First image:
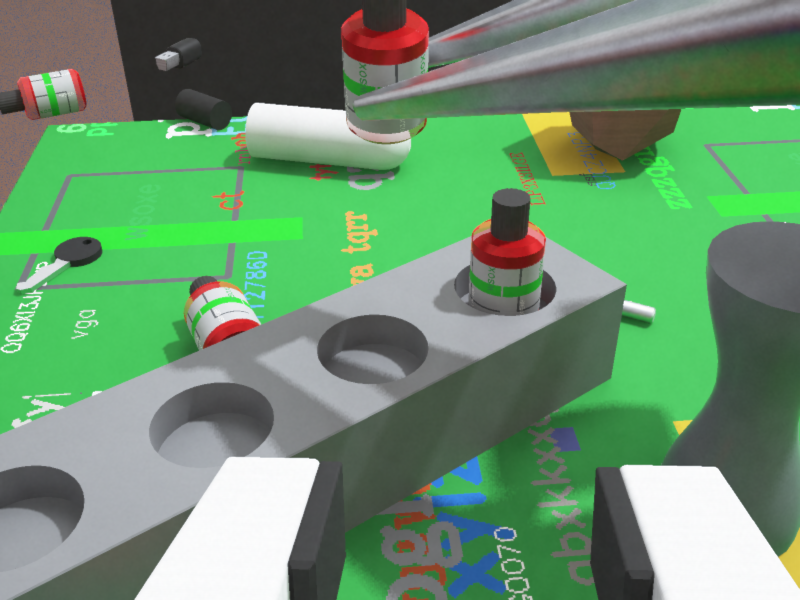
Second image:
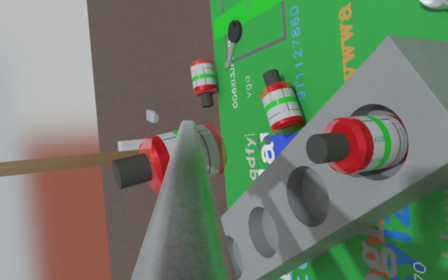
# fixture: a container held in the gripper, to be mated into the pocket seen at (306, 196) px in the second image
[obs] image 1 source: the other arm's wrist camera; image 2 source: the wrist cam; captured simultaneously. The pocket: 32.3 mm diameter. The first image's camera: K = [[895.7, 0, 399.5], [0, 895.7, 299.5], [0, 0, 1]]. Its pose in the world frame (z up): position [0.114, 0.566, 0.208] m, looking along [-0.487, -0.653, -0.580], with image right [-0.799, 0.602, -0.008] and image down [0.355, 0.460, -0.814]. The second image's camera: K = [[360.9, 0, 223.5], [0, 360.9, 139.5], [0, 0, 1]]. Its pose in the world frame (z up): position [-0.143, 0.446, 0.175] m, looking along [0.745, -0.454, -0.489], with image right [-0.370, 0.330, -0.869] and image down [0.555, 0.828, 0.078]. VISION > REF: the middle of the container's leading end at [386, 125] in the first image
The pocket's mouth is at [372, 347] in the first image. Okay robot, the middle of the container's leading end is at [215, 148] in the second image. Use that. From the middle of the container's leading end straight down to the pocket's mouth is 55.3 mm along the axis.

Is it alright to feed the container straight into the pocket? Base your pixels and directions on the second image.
No. Tilt the container's rear end 7.9 degrees up in the image, pivoting on its leading end. Shift the container 28.7 mm down in the image and 11.4 mm farther from the camera. Then push it straight in.
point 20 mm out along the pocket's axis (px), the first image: [370, 290]
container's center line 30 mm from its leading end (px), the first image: [384, 26]
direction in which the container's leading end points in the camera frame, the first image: [0.01, 0.73, 0.69]
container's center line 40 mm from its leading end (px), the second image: [125, 172]
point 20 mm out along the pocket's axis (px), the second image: [276, 202]
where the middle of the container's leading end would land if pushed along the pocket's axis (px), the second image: [311, 139]
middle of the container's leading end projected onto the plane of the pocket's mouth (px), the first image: [389, 287]
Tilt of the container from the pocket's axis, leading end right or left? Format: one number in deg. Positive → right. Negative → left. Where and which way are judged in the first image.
0.1
